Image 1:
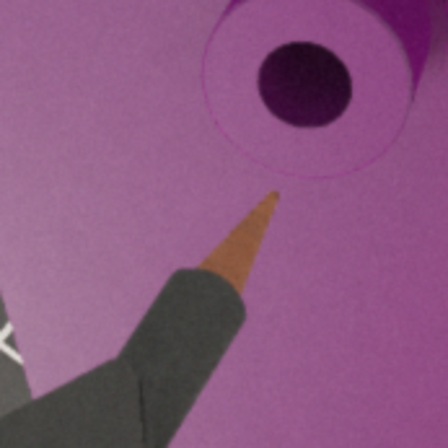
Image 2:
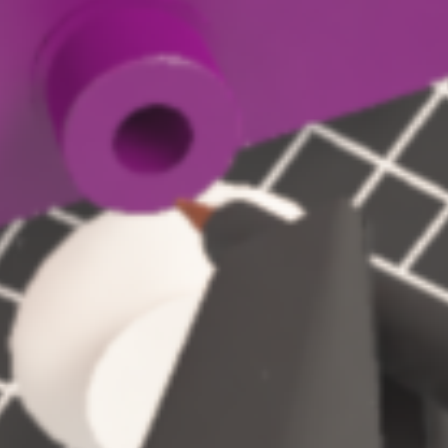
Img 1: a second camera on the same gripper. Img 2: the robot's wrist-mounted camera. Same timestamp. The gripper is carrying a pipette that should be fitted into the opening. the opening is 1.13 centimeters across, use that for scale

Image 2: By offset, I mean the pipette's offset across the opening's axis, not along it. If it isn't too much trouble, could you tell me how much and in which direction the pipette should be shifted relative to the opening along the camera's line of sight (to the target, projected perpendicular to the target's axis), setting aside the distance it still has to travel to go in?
3 mm away from the camera
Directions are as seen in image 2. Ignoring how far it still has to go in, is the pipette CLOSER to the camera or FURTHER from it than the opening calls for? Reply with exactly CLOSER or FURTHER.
CLOSER
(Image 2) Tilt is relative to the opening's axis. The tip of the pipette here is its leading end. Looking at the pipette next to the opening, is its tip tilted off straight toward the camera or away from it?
Its tip is tilted off away from the camera.
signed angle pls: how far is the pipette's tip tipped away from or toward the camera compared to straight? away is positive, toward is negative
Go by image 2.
+12°
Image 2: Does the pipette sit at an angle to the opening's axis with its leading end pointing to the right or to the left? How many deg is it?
Left, 17°
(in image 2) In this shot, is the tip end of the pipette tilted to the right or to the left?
It's tilted to the left.
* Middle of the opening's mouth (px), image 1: (304, 85)
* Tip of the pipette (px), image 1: (274, 193)
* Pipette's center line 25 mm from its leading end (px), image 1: (167, 361)
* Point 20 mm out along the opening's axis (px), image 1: (267, 165)
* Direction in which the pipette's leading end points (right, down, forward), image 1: [0.48, -0.67, 0.57]
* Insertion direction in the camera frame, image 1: [0.29, -0.49, 0.82]
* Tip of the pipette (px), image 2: (177, 203)
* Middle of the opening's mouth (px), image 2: (153, 139)
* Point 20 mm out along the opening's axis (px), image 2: (184, 217)
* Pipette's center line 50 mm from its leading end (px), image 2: (390, 322)
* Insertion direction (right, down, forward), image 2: [-0.30, -0.45, 0.84]
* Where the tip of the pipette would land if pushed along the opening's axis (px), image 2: (145, 122)
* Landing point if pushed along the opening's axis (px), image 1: (312, 108)
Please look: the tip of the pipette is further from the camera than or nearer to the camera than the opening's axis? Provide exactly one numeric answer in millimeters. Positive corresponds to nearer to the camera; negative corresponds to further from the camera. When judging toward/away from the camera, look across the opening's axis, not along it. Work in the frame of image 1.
-2
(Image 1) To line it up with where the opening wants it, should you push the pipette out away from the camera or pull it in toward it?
Pull in
